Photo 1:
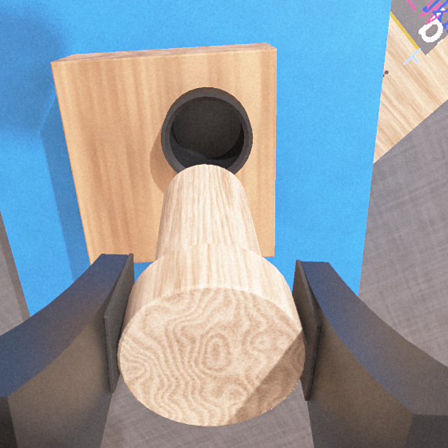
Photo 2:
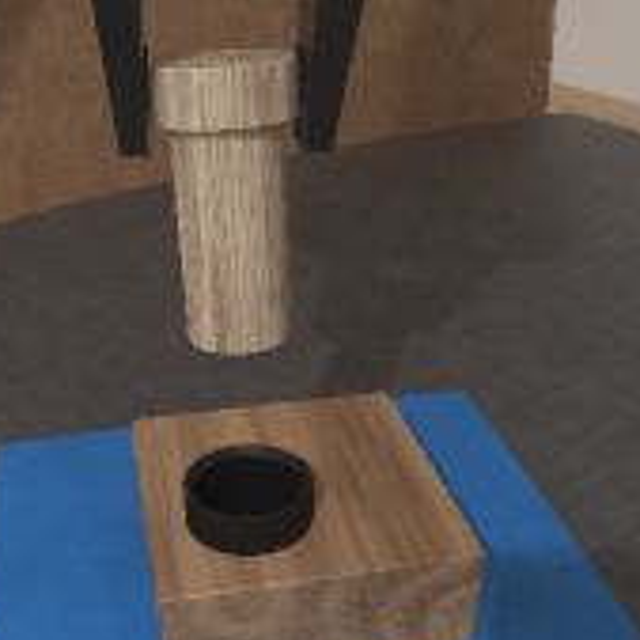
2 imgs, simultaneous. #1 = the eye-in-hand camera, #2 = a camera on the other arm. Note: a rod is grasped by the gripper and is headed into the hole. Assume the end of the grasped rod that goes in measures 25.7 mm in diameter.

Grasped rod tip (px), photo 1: (205, 204)
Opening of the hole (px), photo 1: (206, 140)
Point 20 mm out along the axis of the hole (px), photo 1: (206, 155)
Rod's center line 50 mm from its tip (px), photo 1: (209, 303)
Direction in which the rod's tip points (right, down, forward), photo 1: [-0.03, -0.48, 0.87]
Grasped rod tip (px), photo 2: (240, 331)
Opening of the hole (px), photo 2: (248, 479)
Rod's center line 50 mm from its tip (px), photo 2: (227, 133)
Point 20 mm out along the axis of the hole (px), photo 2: (246, 413)
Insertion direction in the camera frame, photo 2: [0.02, 0.81, 0.58]
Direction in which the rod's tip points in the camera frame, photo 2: [0.05, 0.83, 0.56]
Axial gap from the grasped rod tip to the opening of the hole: 37 mm
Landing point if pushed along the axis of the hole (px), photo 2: (244, 458)
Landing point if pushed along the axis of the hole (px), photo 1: (205, 166)
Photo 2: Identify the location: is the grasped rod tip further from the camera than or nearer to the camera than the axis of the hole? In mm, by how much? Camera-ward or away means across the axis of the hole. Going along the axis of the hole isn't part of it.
Further, 10 mm
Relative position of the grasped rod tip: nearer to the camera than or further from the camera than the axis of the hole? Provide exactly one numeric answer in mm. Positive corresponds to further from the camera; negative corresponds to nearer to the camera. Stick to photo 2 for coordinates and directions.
10
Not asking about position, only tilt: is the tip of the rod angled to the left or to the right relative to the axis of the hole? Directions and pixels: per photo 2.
Right
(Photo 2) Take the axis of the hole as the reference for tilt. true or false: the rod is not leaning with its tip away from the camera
true
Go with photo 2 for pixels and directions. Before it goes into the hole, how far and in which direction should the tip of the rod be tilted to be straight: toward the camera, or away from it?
2° away from the camera
